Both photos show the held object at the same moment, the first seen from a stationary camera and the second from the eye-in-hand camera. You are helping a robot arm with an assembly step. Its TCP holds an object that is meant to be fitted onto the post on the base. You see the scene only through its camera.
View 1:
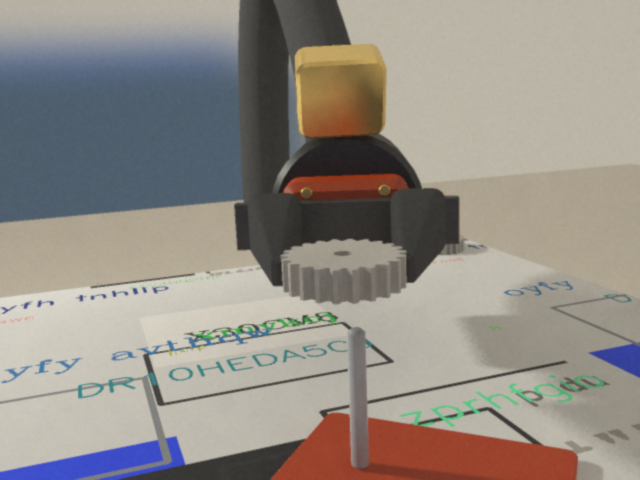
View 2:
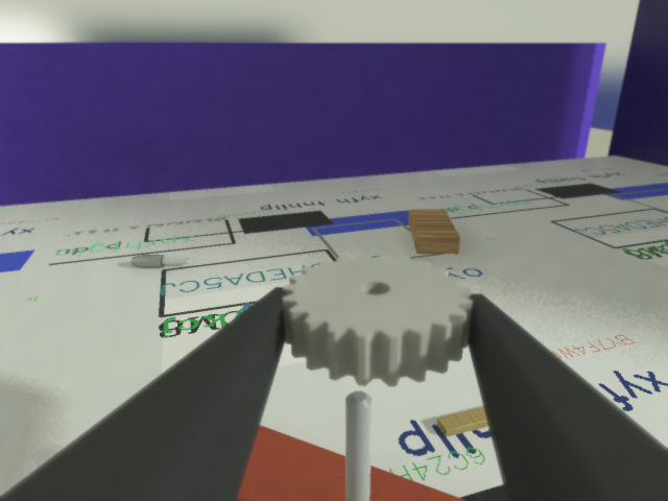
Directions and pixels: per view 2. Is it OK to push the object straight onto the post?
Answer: Not yet. Move the object 3 mm left and 2 mm closer to the camera. Then slide it straight on.
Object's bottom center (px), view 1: [344, 284]
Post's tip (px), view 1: [356, 329]
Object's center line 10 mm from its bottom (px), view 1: [343, 254]
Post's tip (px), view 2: [358, 395]
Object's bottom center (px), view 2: [374, 330]
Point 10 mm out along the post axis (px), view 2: [359, 359]
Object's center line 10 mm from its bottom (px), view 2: [375, 289]
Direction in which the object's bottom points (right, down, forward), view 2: [0.01, 0.93, 0.36]
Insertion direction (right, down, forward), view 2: [0.01, 0.93, 0.37]
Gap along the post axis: 16 mm
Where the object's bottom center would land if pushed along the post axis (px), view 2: [373, 389]
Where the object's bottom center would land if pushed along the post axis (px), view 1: [345, 331]
